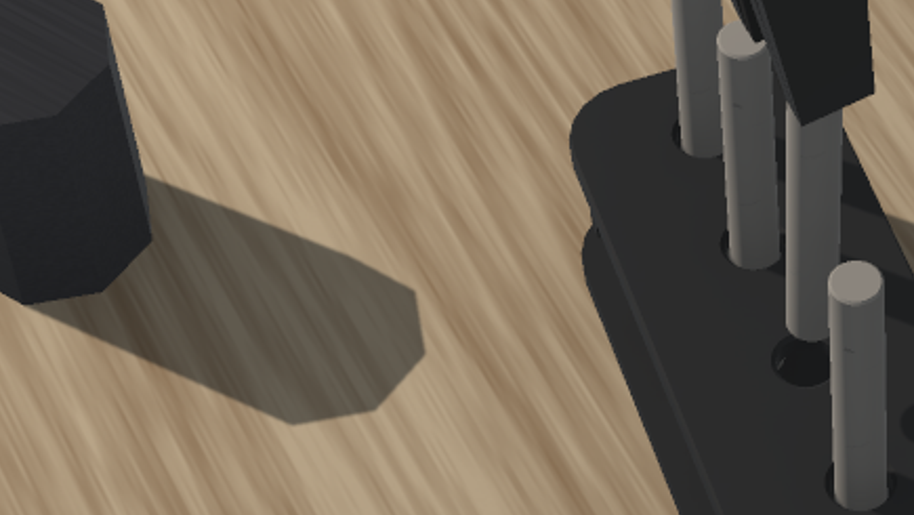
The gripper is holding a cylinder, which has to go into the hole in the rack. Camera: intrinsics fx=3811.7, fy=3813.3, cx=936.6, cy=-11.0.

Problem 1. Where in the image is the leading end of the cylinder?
(811, 321)

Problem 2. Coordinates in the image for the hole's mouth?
(806, 359)

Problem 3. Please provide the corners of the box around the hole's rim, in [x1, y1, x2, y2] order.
[775, 335, 836, 384]

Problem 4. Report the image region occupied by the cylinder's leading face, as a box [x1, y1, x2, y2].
[785, 300, 838, 343]

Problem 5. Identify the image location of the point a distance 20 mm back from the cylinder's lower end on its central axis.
(813, 225)

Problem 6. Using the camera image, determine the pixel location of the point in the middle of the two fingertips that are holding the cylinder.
(803, 49)

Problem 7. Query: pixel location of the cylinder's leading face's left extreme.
(785, 322)

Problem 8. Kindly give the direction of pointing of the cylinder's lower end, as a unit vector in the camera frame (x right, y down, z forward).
[-0.03, 0.65, 0.76]

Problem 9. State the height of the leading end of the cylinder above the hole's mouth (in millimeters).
12.0

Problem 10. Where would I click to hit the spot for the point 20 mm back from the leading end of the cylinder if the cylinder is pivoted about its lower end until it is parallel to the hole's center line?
(808, 222)

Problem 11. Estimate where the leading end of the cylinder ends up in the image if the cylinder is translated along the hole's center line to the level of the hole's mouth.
(814, 378)

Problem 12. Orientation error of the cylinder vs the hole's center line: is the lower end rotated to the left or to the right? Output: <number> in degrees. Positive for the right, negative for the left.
-1.7

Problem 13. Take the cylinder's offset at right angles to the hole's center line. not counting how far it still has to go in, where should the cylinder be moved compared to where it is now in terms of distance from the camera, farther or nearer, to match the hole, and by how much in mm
farther, 3.0 mm

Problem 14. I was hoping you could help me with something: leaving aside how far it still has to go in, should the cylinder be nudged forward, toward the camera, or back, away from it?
back

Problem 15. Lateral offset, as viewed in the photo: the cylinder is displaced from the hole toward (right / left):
Right

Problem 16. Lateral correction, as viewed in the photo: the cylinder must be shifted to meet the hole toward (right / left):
Left

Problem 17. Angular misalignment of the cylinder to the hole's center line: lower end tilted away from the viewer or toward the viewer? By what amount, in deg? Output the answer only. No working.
1.3° away
